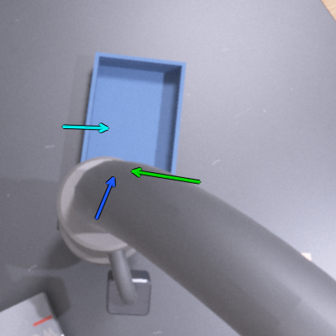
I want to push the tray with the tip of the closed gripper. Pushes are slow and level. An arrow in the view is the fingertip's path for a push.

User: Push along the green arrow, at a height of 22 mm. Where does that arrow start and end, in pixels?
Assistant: From (199, 182) to (133, 171)

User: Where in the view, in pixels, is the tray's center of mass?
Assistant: (132, 130)

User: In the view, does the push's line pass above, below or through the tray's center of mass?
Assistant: Below it

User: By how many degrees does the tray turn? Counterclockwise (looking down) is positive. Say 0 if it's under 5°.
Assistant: -23
